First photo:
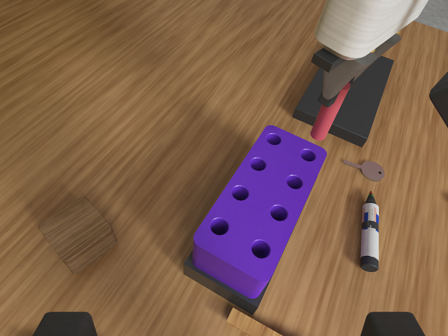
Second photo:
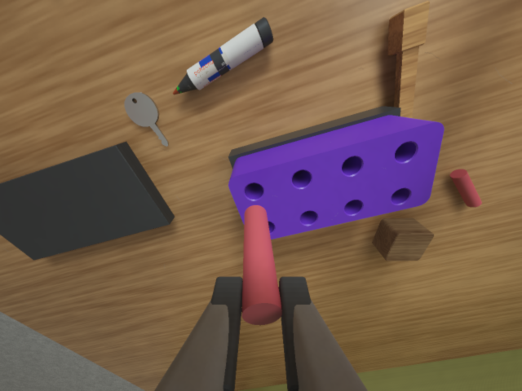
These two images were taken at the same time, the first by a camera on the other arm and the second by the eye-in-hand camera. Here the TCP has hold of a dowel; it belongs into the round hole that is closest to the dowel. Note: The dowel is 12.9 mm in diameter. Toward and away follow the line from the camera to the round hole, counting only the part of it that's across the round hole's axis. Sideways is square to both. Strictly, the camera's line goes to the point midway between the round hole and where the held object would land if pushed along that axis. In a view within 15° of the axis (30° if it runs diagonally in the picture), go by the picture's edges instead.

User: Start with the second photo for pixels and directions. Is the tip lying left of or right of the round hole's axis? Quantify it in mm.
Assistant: 1.1 mm right

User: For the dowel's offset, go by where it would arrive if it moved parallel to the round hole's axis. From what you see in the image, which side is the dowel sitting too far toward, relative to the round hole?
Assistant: The right

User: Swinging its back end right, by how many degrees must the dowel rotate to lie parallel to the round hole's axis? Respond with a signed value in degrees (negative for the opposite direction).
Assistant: -2

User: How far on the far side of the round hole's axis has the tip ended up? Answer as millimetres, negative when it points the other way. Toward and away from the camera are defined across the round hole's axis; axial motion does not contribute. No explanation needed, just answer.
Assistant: -0.2
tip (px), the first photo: [317, 134]
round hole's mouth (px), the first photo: [308, 154]
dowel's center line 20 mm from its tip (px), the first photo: [325, 117]
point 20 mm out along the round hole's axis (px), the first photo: [315, 140]
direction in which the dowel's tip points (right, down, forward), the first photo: [-0.07, 0.58, 0.81]
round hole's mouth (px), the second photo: [254, 191]
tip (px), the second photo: [255, 214]
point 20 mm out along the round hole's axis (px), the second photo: [253, 207]
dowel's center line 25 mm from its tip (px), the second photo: [257, 246]
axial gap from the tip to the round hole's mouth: 28.4 mm
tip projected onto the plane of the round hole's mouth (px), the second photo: [255, 191]
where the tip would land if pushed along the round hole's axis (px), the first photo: [307, 155]

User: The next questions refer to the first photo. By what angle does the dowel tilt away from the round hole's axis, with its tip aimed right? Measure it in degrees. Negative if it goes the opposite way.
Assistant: 1
